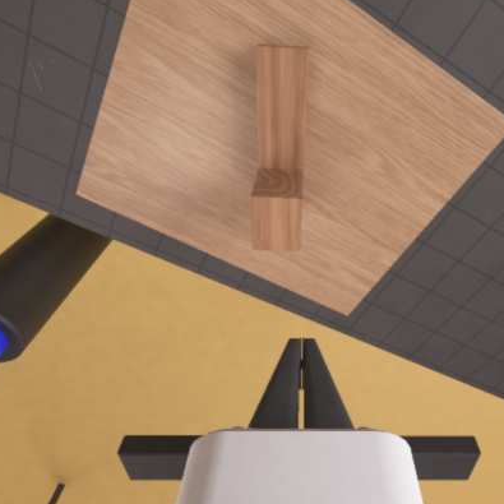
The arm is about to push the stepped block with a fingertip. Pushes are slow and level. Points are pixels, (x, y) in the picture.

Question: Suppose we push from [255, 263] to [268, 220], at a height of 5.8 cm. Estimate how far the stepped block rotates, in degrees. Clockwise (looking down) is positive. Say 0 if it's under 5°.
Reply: 0

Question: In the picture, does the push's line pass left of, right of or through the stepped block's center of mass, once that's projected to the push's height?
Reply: Through it

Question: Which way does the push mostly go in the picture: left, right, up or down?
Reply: up
